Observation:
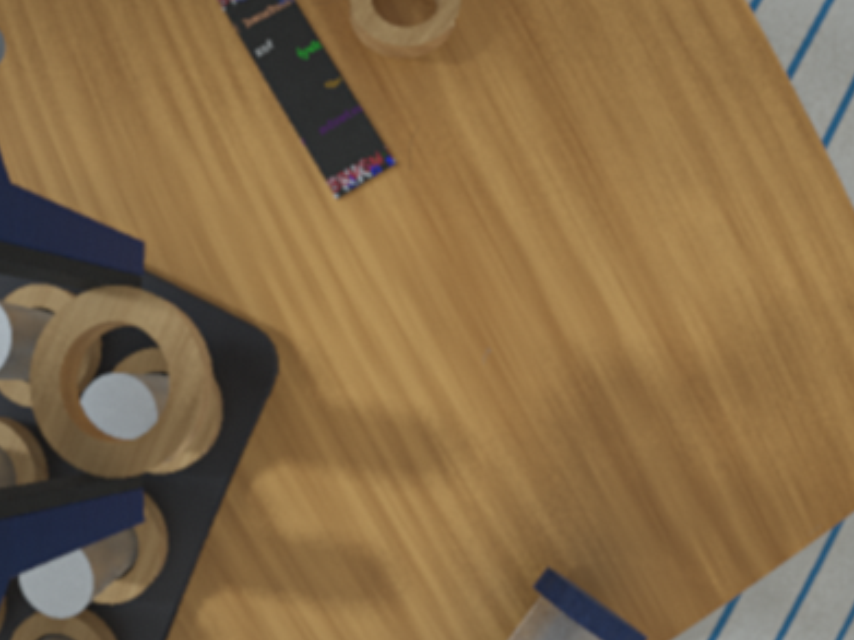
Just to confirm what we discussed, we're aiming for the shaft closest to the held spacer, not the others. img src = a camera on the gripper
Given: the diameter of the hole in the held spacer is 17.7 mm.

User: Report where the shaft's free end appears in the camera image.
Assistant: [117, 416]

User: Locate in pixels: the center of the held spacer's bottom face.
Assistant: [128, 382]

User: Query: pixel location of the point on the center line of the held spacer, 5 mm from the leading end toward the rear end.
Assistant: [120, 381]

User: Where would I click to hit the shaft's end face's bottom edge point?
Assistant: [118, 459]

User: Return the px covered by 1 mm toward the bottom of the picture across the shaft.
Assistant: 5.5

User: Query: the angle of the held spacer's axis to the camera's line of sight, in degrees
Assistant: 15 degrees

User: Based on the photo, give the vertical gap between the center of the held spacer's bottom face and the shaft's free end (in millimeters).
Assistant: 23.9 mm

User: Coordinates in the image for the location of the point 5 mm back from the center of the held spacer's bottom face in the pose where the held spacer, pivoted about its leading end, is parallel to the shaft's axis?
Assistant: [120, 382]

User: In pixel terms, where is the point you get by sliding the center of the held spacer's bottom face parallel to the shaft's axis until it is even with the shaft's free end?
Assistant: [161, 382]

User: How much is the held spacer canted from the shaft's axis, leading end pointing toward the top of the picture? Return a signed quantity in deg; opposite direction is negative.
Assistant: 0

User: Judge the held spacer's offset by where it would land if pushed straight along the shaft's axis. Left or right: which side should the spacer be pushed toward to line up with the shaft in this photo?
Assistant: left

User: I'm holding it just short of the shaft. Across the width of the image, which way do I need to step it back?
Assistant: To the left.

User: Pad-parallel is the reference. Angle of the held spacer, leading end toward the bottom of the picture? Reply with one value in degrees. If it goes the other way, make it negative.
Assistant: 0

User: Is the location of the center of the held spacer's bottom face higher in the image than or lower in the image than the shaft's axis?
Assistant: higher

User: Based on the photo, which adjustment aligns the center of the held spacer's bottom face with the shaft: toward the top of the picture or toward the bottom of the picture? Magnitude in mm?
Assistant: down, 6.3 mm
